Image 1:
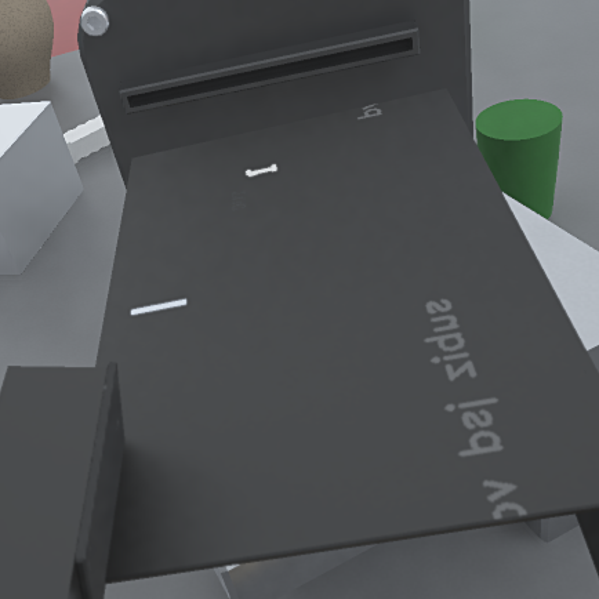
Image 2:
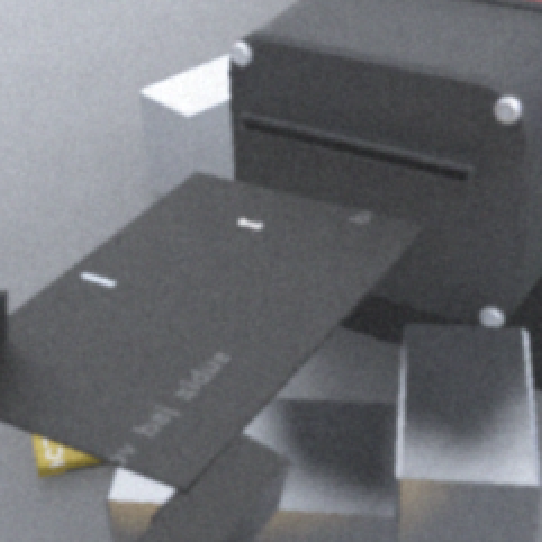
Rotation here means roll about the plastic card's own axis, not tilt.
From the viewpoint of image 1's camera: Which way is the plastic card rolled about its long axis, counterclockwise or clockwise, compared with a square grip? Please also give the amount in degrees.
counterclockwise, 14 deg
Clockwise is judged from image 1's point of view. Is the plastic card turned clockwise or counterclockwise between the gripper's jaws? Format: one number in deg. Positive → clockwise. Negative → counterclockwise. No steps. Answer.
-14
